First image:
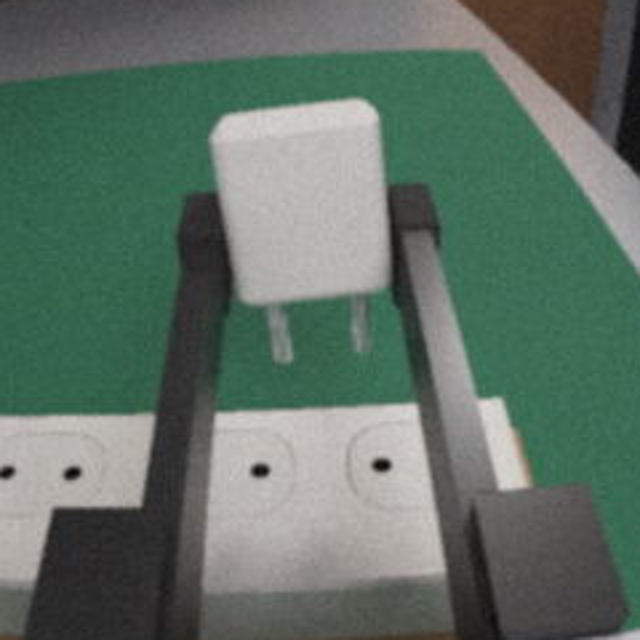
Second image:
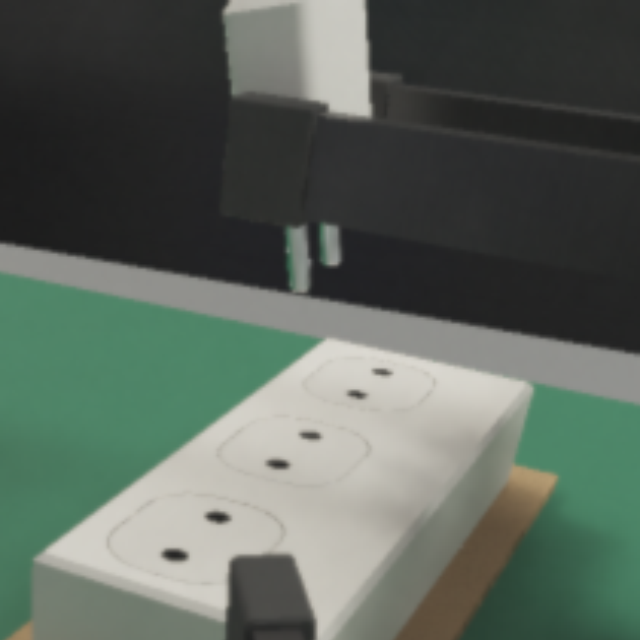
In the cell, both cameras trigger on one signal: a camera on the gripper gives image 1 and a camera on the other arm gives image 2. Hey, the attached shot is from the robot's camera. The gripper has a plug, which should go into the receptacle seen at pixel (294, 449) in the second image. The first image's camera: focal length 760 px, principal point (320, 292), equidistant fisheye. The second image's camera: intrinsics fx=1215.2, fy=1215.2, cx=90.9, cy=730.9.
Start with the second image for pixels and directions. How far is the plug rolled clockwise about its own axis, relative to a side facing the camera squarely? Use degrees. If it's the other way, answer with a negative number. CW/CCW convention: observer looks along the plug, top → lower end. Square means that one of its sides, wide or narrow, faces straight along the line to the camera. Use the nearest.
+23
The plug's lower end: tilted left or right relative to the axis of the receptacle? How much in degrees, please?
13 degrees right
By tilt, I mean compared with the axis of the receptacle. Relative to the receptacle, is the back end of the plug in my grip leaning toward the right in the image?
No
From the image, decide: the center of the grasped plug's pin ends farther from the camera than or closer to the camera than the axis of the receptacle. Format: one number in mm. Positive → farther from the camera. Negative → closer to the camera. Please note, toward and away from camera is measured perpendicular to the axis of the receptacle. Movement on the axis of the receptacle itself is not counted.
+28.6
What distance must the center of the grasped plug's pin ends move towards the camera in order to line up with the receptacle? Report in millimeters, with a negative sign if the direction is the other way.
+28.6
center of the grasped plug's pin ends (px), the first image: (323, 354)
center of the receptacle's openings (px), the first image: (223, 471)
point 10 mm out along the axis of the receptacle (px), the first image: (218, 446)
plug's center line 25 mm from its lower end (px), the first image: (311, 257)
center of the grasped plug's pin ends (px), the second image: (316, 275)
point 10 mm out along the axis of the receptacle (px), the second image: (301, 406)
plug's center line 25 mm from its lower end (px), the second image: (307, 157)
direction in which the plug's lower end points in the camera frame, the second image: [0.18, 0.81, 0.56]
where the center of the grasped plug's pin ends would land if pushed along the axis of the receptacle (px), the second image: (297, 402)
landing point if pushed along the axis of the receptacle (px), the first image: (326, 438)
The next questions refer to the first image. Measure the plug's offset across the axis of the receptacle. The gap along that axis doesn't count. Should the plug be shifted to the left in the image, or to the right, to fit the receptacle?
It should be shifted to the left.
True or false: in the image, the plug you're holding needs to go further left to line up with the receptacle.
True
